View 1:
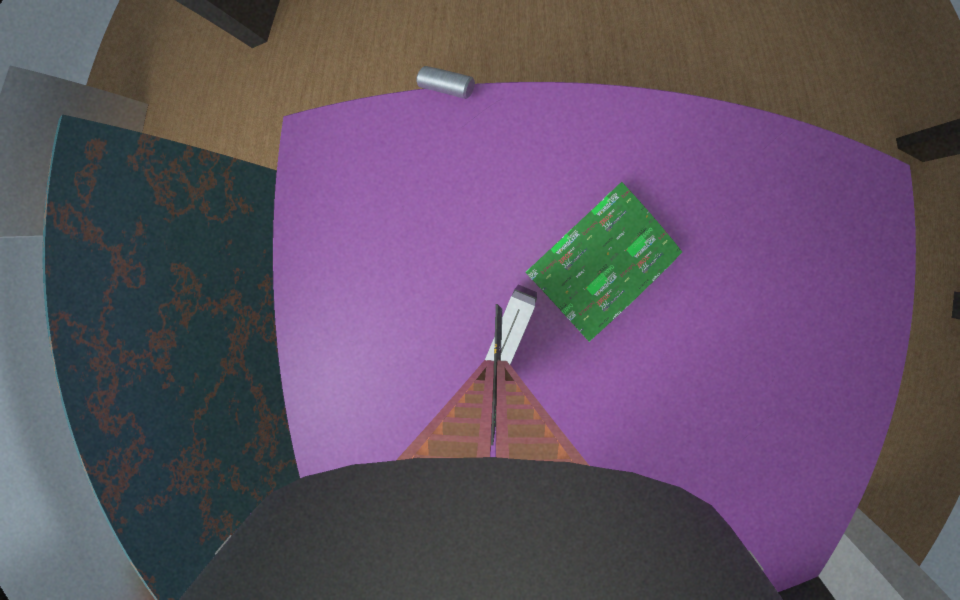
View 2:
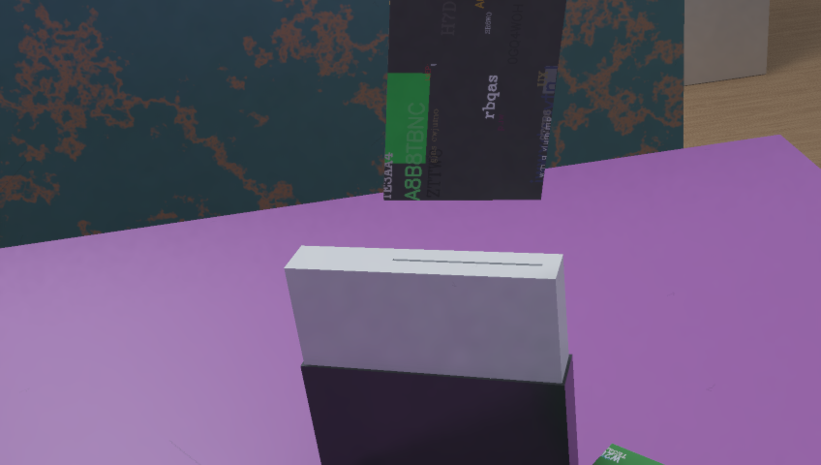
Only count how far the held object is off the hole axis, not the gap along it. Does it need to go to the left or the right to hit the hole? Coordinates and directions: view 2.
left
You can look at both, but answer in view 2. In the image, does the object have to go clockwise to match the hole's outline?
Yes.
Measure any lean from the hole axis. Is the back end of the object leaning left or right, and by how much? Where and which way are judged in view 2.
Right, 9°
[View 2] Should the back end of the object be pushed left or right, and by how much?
Left, 9°
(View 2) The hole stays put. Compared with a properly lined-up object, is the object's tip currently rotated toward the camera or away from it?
The tip is rotated 4° away from the camera.
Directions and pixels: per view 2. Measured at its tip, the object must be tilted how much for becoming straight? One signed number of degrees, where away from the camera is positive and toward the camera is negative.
-4°
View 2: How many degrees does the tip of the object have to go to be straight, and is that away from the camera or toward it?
4°, toward the camera
